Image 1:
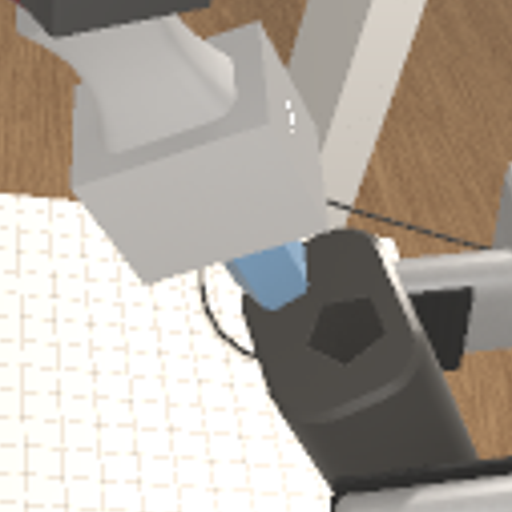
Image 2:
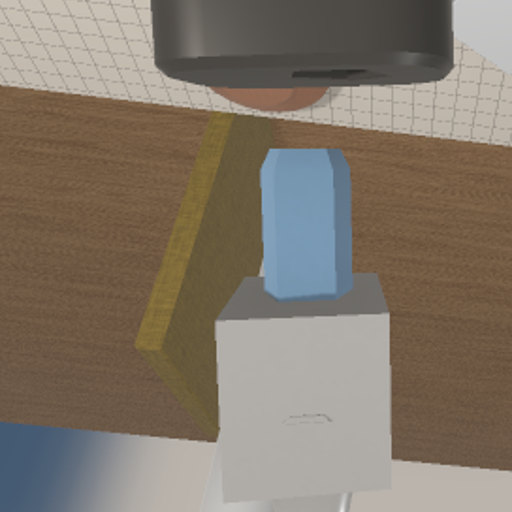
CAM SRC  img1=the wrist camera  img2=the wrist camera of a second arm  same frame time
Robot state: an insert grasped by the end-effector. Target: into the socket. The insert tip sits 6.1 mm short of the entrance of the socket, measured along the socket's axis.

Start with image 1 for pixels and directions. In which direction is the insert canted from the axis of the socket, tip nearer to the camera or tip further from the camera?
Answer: nearer

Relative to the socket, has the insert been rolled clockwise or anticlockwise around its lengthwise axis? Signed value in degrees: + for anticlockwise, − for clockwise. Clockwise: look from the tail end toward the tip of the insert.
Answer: -11.9

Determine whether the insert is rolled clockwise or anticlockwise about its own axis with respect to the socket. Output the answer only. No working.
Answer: clockwise

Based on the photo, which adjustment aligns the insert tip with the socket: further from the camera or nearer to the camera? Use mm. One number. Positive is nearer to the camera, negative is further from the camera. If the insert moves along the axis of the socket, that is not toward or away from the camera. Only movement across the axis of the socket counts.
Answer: 4.7

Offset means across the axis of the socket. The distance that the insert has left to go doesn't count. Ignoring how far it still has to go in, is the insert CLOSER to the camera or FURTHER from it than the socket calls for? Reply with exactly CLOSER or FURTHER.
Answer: FURTHER
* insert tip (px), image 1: [280, 284]
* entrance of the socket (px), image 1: [345, 328]
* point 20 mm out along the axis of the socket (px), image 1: [283, 216]
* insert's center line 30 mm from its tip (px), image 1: [161, 96]
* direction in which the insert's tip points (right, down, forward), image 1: [0.48, 0.48, 0.73]
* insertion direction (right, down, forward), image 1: [0.46, 0.47, 0.75]
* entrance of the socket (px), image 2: [337, 75]
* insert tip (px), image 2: [304, 148]
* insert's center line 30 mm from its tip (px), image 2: [313, 457]
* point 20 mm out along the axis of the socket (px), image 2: [347, 304]
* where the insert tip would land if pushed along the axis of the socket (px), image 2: [301, 81]
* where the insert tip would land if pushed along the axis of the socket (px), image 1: [299, 315]

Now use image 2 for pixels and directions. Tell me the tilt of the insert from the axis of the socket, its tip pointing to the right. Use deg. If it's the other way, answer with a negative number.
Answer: 1.3

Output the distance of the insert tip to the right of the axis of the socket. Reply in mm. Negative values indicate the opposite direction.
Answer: -3.1

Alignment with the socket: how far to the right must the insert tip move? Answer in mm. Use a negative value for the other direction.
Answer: 3.1
